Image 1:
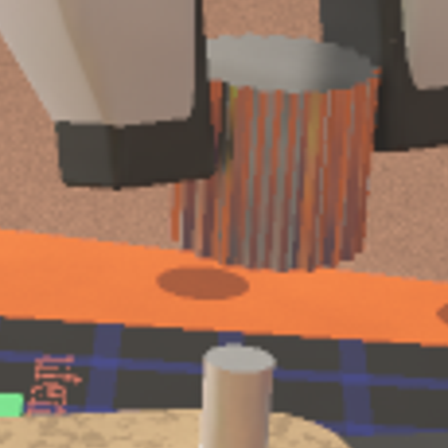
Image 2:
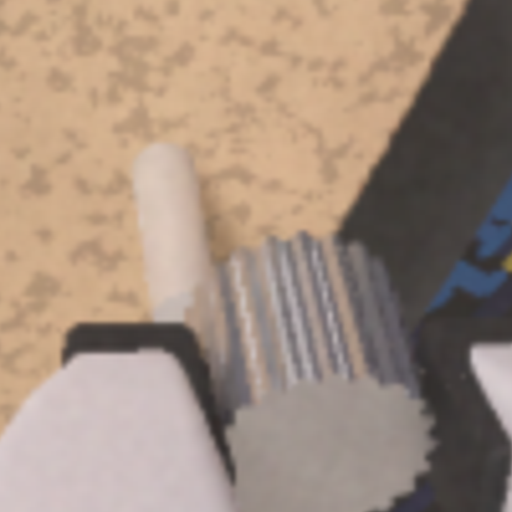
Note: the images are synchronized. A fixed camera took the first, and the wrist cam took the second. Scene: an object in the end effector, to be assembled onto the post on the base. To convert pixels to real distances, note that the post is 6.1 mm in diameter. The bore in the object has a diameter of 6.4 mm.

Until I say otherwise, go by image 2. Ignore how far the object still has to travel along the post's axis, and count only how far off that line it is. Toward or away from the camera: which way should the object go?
Away from the camera

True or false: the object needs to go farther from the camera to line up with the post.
True
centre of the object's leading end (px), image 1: (266, 237)
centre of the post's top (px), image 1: (239, 358)
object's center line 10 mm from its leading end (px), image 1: (274, 129)
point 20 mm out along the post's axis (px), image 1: (254, 137)
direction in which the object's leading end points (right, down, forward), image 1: [-0.08, 0.87, 0.49]
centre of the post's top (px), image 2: (187, 317)
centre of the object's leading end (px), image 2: (290, 314)
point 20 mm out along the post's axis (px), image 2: (215, 488)
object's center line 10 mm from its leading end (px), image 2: (310, 401)
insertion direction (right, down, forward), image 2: [-0.01, -0.51, 0.86]
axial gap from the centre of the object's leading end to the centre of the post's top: 7.7 mm
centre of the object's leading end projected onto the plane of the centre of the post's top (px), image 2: (276, 252)
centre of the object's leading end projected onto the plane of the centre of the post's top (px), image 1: (260, 318)
